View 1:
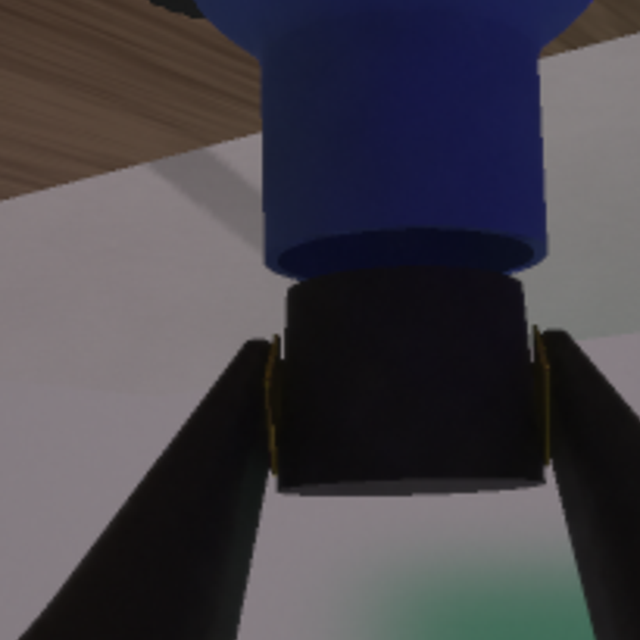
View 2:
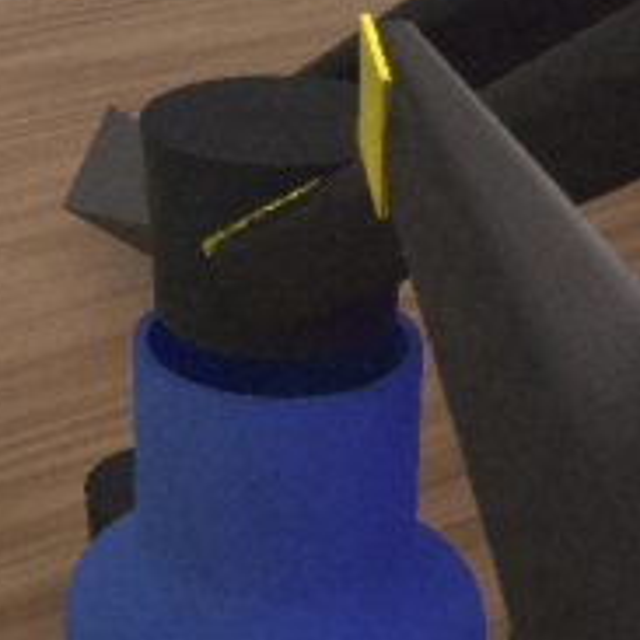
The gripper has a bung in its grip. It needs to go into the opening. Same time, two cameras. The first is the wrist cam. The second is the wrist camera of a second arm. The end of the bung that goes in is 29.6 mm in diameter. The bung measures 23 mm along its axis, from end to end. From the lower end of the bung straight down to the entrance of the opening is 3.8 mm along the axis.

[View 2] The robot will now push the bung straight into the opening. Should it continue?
Yes. It's lined up and straight, so guide it straight in.
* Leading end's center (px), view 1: [404, 291]
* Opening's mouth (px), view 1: [405, 259]
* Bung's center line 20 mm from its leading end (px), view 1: [409, 459]
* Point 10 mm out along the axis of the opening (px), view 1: [408, 342]
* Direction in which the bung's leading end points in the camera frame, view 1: [-0.03, -0.99, 0.16]
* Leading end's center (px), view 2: [275, 307]
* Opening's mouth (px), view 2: [277, 337]
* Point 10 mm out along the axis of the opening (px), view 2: [278, 258]
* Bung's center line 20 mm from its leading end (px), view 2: [277, 144]
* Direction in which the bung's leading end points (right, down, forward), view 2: [0.01, 0.96, 0.29]
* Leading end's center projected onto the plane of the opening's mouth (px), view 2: [274, 336]
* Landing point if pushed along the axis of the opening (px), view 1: [403, 260]
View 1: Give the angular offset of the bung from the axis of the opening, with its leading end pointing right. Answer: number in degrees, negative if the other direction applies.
0
